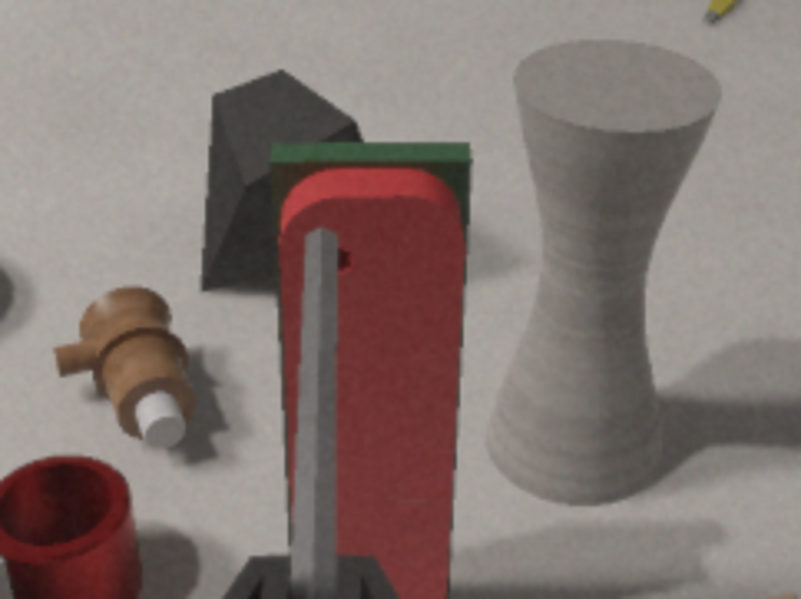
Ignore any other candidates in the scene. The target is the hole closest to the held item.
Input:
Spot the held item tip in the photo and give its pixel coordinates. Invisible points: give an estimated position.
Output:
[321, 241]
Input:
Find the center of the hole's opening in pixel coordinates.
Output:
[334, 261]
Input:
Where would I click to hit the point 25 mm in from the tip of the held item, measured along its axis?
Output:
[318, 357]
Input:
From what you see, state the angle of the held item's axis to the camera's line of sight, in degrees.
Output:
30.3
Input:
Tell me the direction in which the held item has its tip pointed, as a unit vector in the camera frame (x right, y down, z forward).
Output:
[-0.02, -0.51, 0.86]
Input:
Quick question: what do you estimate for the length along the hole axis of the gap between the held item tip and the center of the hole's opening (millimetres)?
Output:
9.8
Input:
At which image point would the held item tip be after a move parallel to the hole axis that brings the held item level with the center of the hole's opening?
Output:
[322, 200]
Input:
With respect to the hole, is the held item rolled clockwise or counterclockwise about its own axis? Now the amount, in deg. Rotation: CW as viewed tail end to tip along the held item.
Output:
Unclear from this view: probably between 15.0 degrees clockwise and 14.0 degrees counterclockwise. A closer look or another angle would help.
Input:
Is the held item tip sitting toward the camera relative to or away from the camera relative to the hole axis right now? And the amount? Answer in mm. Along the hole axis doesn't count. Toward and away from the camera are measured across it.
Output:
9.7 mm toward
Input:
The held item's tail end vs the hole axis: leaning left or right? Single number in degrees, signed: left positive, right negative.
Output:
0.0
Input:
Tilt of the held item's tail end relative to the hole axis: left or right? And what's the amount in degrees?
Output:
0.0 degrees
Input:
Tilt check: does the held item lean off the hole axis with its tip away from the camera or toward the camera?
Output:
away
